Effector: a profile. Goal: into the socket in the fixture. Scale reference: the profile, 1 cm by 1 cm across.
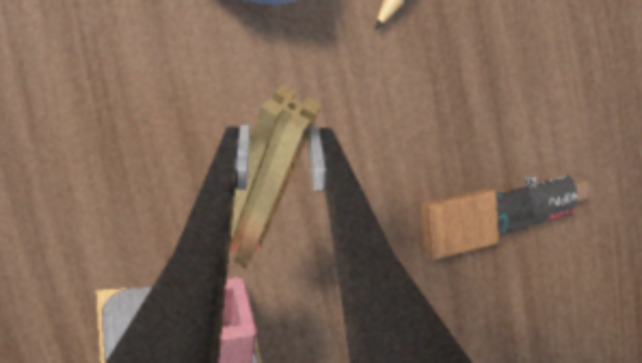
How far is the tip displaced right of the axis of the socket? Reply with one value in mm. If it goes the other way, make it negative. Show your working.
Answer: Tip at [237, 247], socket at [214, 308]
Gap along the axis ≈ 7.7 mm
Pushed straight in, it lands at [236, 264]
Its miss has a component of 20.5 px right
Scale that way ≈ 3.79 px/mm
Offset = 20.5 / 3.79 = 5.4 mm
=> 5.4
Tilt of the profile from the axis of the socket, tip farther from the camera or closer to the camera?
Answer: Farther
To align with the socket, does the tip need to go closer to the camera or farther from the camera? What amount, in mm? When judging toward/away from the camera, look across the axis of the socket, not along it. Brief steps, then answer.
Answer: Tip at [237, 247], socket at [214, 308]
Gap along the axis ≈ 7.7 mm
Pushed straight in, it lands at [236, 264]
Its miss has a component of 45.9 px farther from the camera
Scale that way ≈ 3.04 px/mm
Offset = 45.9 / 3.04 = 15.1 mm
=> Closer, 15.1 mm
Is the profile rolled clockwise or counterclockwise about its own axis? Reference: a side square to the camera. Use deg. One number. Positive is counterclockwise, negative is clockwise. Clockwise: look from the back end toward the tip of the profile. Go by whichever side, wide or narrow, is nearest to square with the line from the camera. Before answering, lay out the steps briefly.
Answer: Across its tip, its midline runs from [221, 237] to [254, 256]
Square to the camera, that would run from [220, 240] to [255, 253]
So it's rolled about 12° clockwise
=> -12
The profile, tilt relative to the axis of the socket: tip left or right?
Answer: Left
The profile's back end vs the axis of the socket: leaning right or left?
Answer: Right
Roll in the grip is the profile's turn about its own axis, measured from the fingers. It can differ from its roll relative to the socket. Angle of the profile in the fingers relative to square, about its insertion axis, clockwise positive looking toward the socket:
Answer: +27°
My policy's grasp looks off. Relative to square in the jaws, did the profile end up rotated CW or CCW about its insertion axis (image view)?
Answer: CW
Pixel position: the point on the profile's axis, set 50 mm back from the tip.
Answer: [288, 116]
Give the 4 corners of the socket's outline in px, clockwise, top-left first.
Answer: [188, 292], [233, 287], [241, 325], [194, 330]
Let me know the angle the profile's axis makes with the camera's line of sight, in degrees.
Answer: 37°
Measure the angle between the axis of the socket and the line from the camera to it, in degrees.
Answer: 32°
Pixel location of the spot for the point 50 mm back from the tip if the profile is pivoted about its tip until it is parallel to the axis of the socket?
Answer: [247, 105]
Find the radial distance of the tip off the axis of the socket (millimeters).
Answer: 16.1 mm
